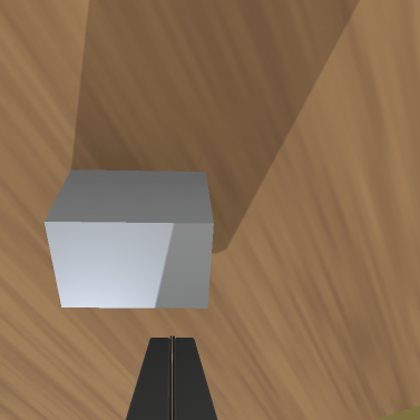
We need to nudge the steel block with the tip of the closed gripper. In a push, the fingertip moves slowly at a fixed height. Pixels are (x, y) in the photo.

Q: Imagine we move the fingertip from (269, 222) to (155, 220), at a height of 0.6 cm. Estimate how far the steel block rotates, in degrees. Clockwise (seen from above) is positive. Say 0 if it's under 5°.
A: 0
